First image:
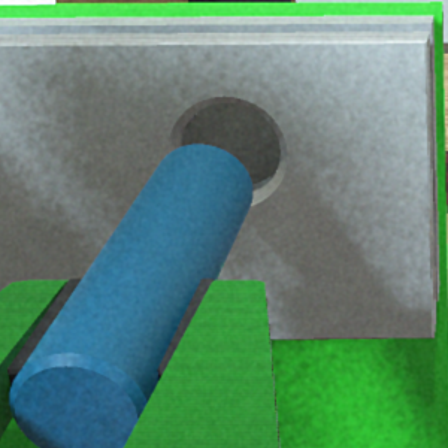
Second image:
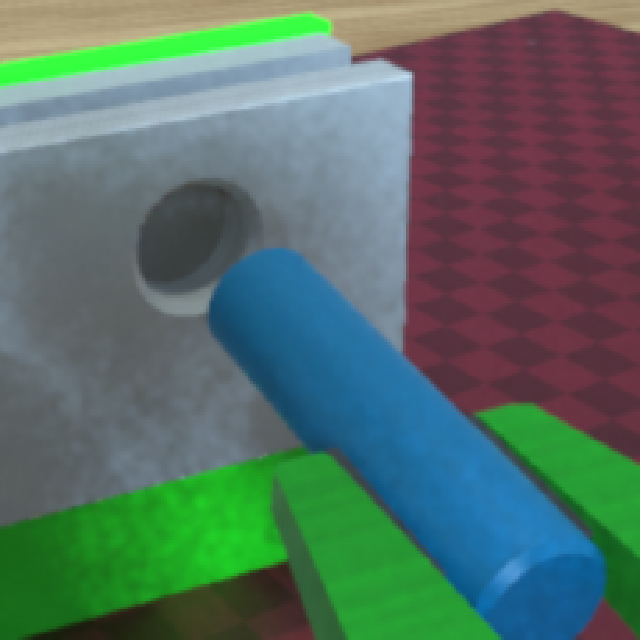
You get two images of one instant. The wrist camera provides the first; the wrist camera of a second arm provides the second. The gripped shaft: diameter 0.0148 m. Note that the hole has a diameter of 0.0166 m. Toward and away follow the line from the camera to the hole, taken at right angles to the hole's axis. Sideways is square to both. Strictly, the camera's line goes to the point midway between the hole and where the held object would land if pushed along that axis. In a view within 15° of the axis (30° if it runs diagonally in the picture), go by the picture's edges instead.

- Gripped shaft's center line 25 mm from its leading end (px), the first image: (153, 278)
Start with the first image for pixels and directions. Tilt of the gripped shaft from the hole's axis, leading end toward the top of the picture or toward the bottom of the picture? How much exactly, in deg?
8.3° up
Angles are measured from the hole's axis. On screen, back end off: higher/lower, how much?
Lower, 8.3°
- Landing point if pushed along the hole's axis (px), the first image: (228, 154)
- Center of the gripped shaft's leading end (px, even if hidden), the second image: (257, 296)
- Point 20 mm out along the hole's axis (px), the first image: (195, 197)
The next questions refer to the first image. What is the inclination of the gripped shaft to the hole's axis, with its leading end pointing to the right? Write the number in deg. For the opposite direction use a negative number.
1.3
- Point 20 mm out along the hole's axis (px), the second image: (282, 315)
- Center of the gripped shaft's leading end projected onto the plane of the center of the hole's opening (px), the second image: (198, 249)
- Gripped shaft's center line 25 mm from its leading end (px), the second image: (377, 427)
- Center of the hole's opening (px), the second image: (198, 247)
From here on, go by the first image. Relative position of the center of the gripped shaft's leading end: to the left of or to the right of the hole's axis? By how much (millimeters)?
0.0 mm
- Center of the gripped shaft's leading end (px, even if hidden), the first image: (205, 185)
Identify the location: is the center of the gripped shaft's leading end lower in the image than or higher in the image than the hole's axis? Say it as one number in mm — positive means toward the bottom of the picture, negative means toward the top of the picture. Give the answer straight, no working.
0.2
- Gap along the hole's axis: 14.4 mm
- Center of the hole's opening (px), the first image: (228, 153)
